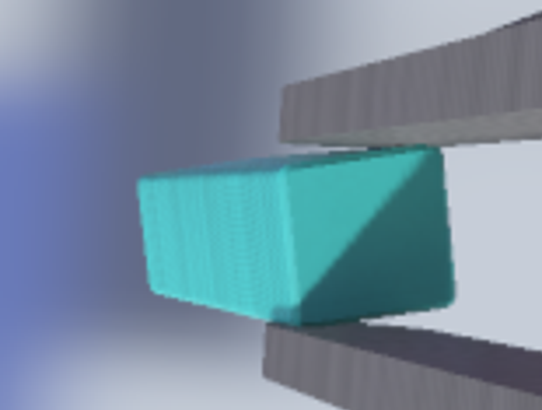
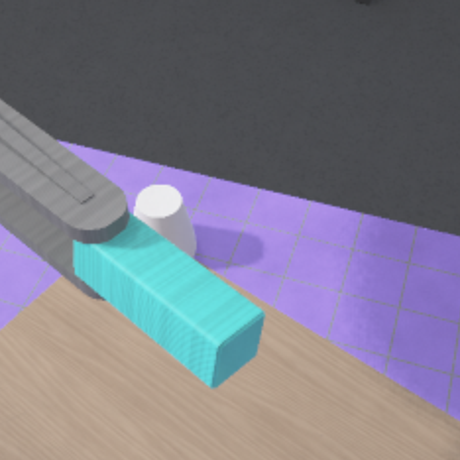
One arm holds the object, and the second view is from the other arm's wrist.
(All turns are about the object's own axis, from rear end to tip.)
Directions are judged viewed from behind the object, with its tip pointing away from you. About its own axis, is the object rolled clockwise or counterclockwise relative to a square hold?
counterclockwise

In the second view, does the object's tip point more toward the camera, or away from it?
toward

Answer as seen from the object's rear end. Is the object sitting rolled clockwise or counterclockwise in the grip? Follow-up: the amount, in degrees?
10° counterclockwise

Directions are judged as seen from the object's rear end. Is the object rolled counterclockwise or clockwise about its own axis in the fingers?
counterclockwise

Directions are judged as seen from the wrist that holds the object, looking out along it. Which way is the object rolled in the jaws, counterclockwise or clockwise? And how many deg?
10° counterclockwise
